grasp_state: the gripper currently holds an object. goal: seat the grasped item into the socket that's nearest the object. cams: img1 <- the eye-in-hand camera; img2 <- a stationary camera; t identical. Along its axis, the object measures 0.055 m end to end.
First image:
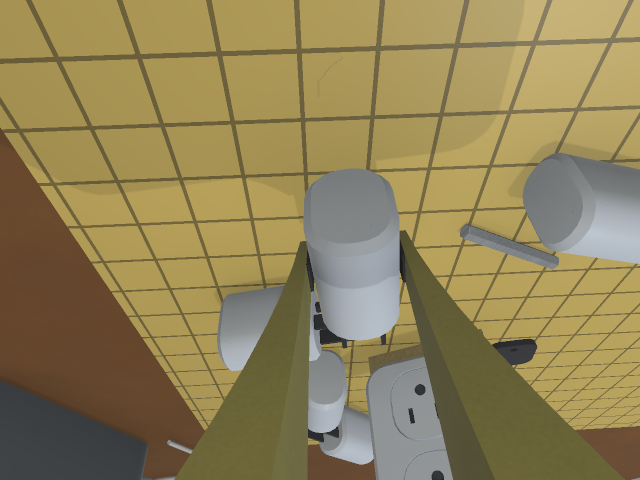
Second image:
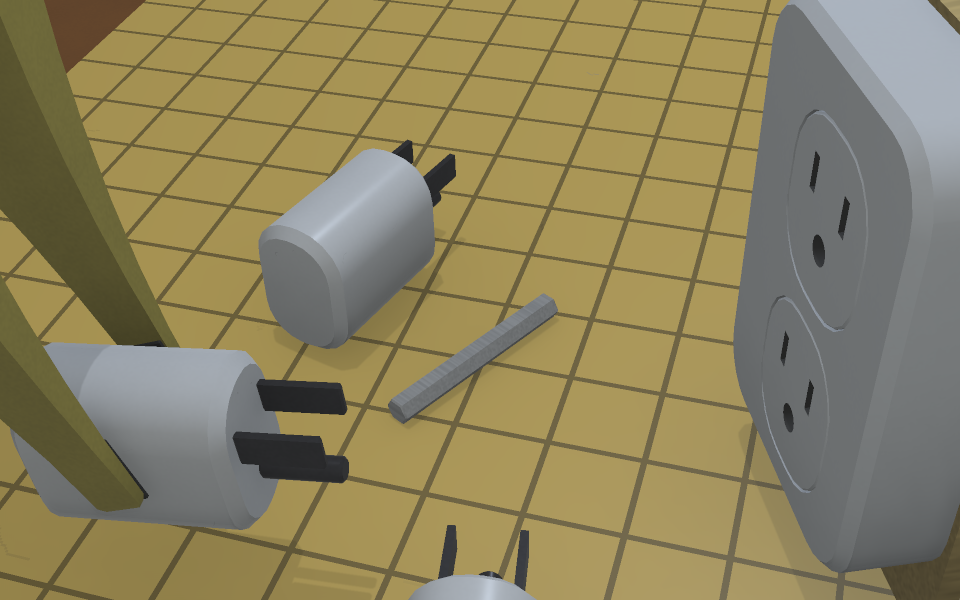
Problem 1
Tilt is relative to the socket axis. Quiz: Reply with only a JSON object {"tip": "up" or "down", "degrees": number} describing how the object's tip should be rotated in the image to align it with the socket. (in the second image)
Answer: {"tip": "up", "degrees": 10}
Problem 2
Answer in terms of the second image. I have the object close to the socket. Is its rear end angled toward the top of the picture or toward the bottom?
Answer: Top
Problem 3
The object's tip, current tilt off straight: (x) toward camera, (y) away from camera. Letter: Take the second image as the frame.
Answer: x
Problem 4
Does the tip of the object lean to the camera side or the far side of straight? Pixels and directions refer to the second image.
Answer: It leans to the camera side, by 16°.
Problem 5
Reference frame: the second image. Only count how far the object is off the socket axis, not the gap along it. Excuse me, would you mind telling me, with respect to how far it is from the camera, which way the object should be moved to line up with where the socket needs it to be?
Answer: Nearer the camera
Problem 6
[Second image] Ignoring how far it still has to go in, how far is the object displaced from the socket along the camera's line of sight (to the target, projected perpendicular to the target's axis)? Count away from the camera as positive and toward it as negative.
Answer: +1 mm
